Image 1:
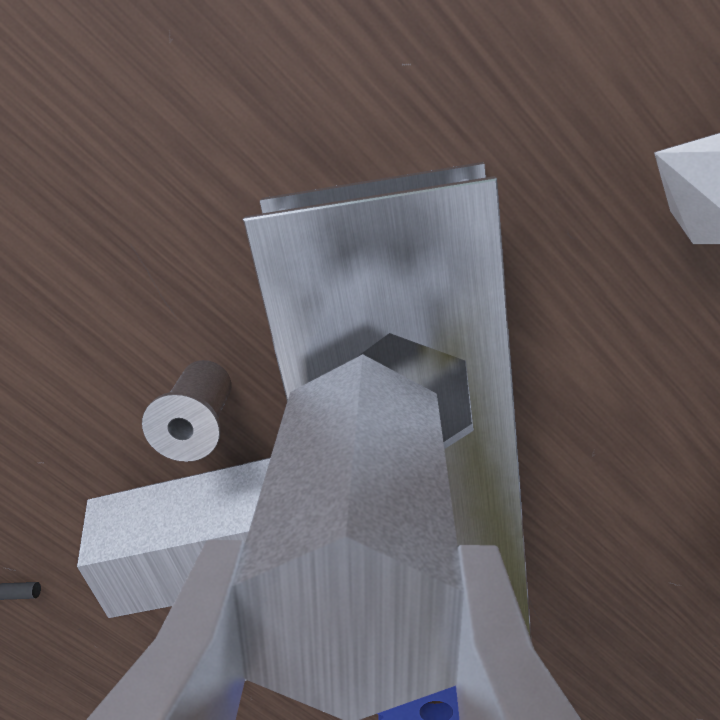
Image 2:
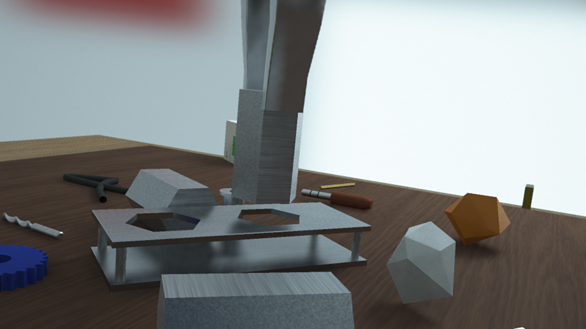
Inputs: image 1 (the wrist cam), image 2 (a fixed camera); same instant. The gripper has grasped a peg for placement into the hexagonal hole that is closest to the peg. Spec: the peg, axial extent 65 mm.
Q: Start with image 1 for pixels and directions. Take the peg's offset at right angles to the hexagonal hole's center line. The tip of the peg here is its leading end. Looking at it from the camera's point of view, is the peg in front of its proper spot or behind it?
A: behind
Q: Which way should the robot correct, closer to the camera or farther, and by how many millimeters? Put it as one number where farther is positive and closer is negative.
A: -1.6 mm
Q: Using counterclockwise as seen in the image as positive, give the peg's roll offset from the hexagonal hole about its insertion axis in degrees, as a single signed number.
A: -9
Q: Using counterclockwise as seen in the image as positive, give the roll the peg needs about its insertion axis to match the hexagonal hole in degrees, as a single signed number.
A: 9
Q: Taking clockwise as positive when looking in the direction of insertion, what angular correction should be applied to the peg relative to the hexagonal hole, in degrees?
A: -9°
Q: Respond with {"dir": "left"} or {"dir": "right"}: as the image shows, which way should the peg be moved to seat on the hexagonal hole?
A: {"dir": "right"}
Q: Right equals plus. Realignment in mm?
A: 9.6 mm
